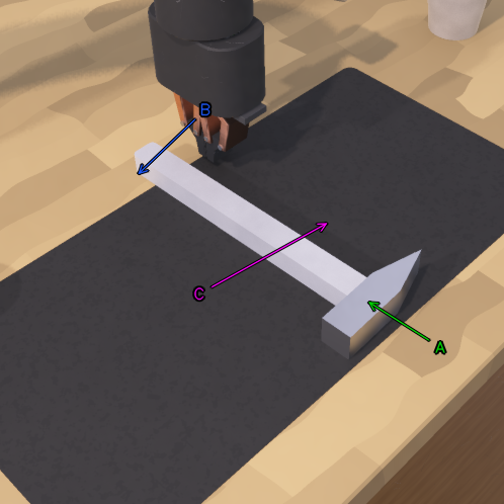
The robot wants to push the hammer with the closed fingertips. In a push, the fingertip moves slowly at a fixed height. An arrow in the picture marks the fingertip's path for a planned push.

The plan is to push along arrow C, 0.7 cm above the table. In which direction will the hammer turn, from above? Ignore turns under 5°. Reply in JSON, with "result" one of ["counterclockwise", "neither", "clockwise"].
{"result": "clockwise"}
